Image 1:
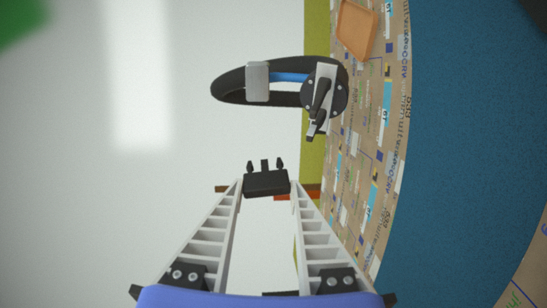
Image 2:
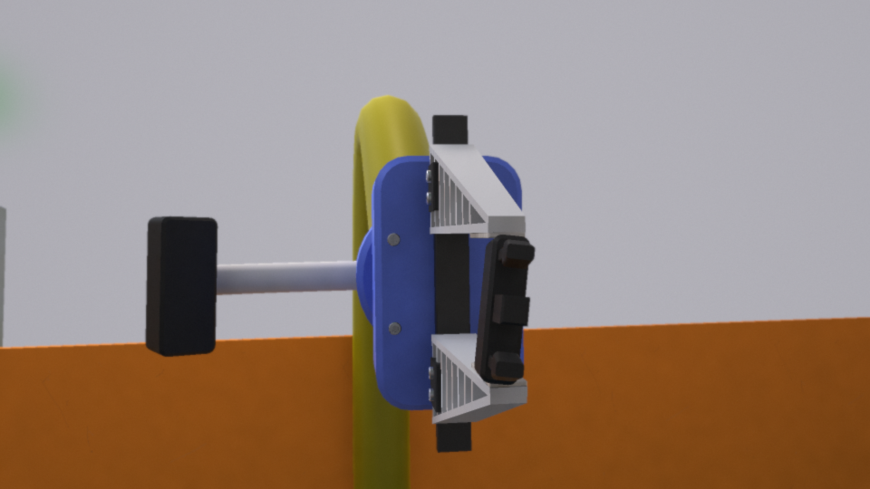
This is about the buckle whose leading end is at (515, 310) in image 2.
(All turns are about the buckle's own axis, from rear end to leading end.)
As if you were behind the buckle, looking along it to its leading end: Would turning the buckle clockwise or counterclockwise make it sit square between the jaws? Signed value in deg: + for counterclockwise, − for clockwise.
-6.6
